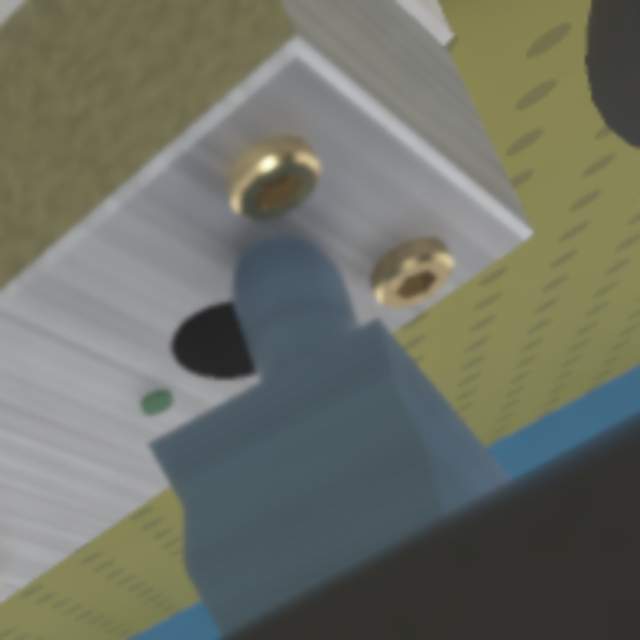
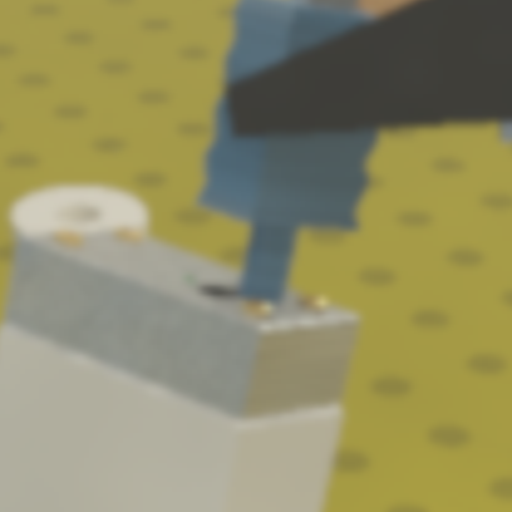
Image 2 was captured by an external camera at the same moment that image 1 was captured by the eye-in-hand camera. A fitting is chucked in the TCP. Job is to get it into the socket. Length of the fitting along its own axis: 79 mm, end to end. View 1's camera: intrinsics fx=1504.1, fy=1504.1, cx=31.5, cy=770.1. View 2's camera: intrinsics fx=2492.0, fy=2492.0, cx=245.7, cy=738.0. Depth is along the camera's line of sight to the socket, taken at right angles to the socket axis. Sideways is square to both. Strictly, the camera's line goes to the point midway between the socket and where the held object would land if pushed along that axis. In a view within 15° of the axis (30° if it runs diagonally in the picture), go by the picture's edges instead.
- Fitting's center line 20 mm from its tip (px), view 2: [288, 166]

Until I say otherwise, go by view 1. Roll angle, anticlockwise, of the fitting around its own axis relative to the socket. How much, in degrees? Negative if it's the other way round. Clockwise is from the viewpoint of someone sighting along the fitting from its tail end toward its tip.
-9.9

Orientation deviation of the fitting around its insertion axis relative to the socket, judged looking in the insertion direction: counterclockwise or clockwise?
clockwise
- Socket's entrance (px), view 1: [234, 341]
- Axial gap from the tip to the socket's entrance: 0 mm
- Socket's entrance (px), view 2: [221, 292]
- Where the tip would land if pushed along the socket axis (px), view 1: [281, 271]

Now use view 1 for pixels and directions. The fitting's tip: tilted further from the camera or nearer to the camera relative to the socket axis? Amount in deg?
Further, 1.2°
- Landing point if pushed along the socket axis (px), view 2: [259, 301]
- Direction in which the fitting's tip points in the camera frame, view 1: [-0.22, -0.91, 0.34]

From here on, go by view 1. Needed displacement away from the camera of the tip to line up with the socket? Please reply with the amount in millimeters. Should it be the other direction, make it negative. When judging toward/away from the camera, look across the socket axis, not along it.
+5

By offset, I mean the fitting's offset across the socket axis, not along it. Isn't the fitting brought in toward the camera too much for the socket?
Yes
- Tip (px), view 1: [283, 275]

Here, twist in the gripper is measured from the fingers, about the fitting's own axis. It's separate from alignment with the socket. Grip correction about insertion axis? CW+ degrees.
-20.6°
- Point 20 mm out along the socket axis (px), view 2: [248, 159]
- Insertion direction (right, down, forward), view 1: [-0.26, -0.91, 0.33]
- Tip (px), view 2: [260, 299]
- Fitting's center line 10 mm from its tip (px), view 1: [336, 429]

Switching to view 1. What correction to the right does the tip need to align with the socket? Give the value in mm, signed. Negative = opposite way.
-4

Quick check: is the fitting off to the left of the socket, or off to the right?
It's off to the right.

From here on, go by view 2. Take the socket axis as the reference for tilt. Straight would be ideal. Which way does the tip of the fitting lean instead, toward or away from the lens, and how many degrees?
Toward the lens, 2.3°

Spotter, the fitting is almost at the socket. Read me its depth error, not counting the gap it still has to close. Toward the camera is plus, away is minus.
+1 mm

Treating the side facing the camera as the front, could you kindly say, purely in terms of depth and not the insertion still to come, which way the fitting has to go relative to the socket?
Toward the back
